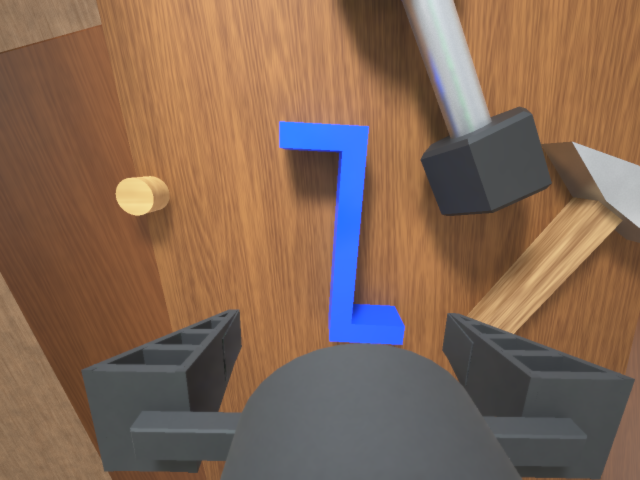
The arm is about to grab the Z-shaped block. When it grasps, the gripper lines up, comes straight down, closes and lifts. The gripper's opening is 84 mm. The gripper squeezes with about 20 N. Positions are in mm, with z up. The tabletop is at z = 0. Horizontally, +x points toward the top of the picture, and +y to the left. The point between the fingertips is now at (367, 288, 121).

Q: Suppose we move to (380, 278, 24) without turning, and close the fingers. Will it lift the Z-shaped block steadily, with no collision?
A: Yes

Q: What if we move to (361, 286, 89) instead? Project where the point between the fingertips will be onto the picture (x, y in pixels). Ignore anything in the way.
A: (342, 306)

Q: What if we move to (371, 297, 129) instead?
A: (321, 332)

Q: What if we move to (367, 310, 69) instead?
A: (300, 280)

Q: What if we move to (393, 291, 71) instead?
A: (332, 237)
